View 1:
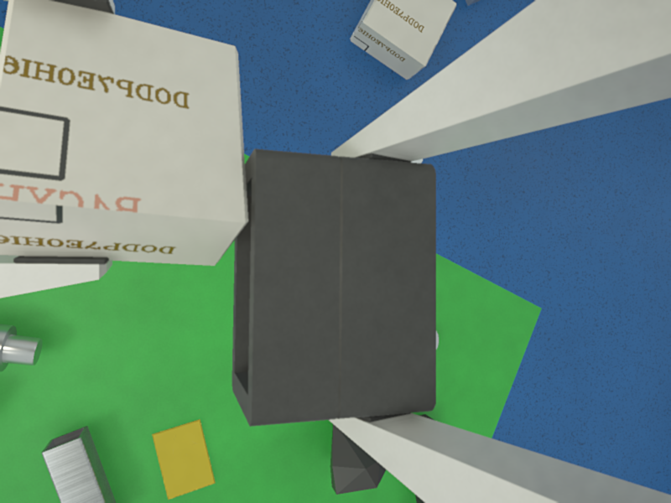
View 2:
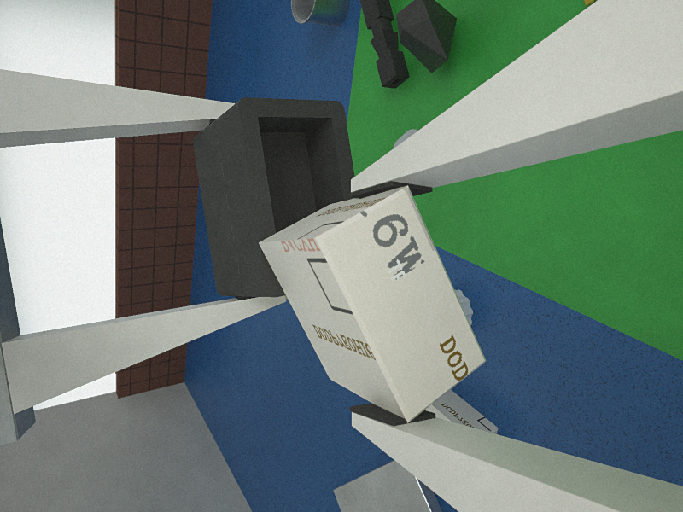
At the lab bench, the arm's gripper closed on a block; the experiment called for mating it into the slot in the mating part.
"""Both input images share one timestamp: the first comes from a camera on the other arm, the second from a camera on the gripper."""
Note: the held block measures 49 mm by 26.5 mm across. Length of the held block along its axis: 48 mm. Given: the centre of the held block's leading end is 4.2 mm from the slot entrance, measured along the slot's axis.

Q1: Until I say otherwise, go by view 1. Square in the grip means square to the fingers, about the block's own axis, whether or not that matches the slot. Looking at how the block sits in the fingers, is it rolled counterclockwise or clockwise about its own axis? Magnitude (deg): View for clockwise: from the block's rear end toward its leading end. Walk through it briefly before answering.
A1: Across its leading end, its midline runs from (224, 84) to (232, 242)
Square in the fingers, that would run from (237, 64) to (219, 249)
So it's rolled about 30° counterclockwise
=> counterclockwise, 30°
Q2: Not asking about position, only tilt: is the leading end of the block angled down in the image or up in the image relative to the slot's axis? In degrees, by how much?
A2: down, 3°
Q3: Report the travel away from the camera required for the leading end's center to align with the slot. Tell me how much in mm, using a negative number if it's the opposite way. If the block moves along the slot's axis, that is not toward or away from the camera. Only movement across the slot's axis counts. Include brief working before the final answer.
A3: View 1: leading end at (228, 158), slot at (242, 284)
View 2: leading end at (328, 291), slot at (308, 193)
Let g be the gap along the axis, d the offset away from view 1's camera, and s the offset downward in view 1
s ≈ -32.0 mm
In view 1 it looks 4.0 mm out along the axis: 0.99 g + 0.12 d + 0.02 s = 4.0
In view 2 it looks -3.5 mm out along the axis: 0.53 g + 0.81 d + 0.25 s = -3.5
Solving: g = 4.4 mm, d = 2.7 mm
=> -2.7
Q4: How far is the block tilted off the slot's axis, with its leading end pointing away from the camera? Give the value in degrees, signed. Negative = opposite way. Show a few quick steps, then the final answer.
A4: If it were straight, the block would be seen about 85° from end-on
It's seen about 76° from end-on
Its rear end leans 85 - 76 = 9° toward the camera, so its leading end points away from the camera
=> 9
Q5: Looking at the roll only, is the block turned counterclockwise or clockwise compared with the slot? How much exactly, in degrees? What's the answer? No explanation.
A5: counterclockwise, 20°
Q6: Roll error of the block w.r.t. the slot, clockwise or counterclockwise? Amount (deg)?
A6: counterclockwise, 20°
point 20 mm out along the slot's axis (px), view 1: (159, 283)
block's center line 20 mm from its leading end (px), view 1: (145, 145)
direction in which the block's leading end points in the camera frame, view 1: [0.89, 0.07, 0.46]
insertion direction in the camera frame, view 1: [0.95, 0.02, 0.31]
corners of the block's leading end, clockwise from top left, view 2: (261, 244), (327, 208), (388, 333), (329, 373)
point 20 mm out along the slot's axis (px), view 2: (342, 182)
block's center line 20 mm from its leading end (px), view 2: (356, 295)
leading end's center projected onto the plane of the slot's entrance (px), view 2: (321, 291)
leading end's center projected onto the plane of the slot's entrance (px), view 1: (244, 159)
